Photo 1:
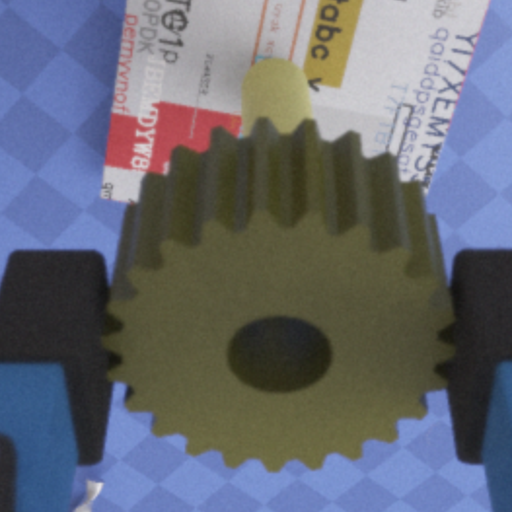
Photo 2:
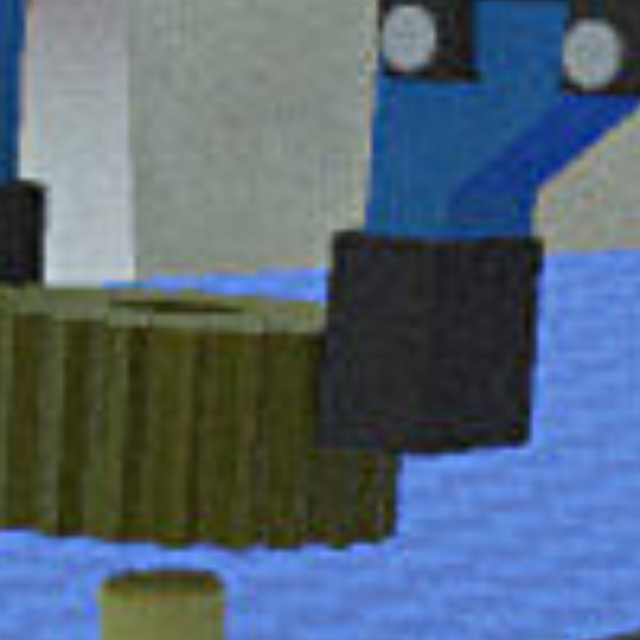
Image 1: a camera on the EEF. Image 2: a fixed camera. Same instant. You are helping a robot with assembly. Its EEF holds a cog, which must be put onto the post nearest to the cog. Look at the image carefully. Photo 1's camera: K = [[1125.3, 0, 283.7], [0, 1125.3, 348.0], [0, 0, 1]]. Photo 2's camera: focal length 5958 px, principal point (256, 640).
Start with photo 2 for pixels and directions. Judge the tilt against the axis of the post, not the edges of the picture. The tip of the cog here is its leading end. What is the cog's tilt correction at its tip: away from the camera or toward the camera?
The tip needs 4° away from the camera.
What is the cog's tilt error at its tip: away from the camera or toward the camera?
The tip is off by 4° toward the camera.
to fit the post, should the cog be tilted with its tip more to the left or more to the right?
right
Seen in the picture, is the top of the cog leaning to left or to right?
right
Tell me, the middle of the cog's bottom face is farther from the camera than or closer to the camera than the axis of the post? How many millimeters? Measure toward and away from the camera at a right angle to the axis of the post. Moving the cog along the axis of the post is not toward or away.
2 mm closer
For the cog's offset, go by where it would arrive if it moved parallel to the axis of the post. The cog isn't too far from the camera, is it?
No, it isn't.
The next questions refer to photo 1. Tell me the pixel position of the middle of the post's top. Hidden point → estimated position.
(288, 242)
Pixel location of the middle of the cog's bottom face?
(279, 256)
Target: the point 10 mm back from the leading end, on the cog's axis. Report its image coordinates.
(279, 316)
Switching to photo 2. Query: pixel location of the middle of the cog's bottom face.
(164, 519)
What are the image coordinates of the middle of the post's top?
(161, 578)
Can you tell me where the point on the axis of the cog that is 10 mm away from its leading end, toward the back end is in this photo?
(172, 387)
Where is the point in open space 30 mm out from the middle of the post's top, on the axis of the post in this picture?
(148, 184)
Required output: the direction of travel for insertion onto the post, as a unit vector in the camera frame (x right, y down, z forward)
[0.03, 0.98, 0.21]
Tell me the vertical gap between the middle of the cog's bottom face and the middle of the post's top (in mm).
5
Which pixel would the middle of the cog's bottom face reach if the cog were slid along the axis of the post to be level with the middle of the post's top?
(166, 582)
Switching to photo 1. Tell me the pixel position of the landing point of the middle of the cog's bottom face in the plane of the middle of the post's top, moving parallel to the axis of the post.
(277, 234)
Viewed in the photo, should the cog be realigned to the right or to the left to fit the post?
Right
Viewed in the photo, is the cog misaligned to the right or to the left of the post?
Left
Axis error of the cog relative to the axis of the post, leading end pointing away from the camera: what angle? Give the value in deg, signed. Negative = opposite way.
-6
